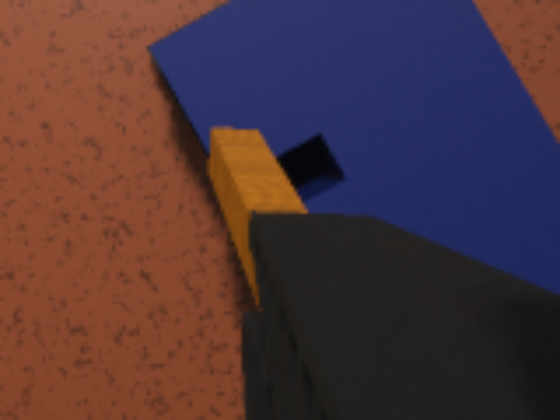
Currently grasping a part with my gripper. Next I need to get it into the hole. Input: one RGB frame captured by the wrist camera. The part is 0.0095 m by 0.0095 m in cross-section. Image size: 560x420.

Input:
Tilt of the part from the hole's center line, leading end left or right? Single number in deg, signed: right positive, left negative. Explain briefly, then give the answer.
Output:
Leading end at [232, 151]
30 mm back along its center line: [257, 201]
If it were straight, that would be at [235, 163]
The difference has a component of 21.4 px right
At about 5.8 px/mm, that's 21.4 / 5.8 = 3.7 mm
Its tail end leans asin(3.7 / 30) = 7° that way, so its leading end points left
So: -7

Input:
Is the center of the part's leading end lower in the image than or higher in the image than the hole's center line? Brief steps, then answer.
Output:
Leading end at [232, 151], hole at [310, 168]
Gap along the axis ≈ 3.0 mm
Pushed straight in, it lands at [232, 150]
Its miss has a component of 17.8 px up in the image
Scale that way ≈ 4.88 px/mm
Offset = 17.8 / 4.88 = 3.6 mm
So: higher

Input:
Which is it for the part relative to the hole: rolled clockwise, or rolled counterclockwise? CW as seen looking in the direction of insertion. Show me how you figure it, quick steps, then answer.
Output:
Across its leading end, its midline runs from [209, 150] to [256, 152]
Matched to the hole, that would run from [212, 162] to [253, 140]
So it's rolled about 32° clockwise
So: clockwise

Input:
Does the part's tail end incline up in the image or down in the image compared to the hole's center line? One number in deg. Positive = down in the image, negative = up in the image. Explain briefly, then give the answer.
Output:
Leading end at [232, 151]
30 mm back along its center line: [257, 201]
If it were straight, that would be at [235, 163]
The difference has a component of 37.9 px down in the image
At about 5.77 px/mm, that's 37.9 / 5.77 = 6.6 mm
Its tail end leans asin(6.6 / 30) = 13° that way, so its leading end points up in the image
So: 13
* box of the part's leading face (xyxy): [208, 127, 257, 174]
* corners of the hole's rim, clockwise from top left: [275, 158], [320, 133], [346, 179], [300, 203]
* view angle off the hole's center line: 7°
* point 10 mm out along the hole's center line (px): [315, 173]
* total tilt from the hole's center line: 15°
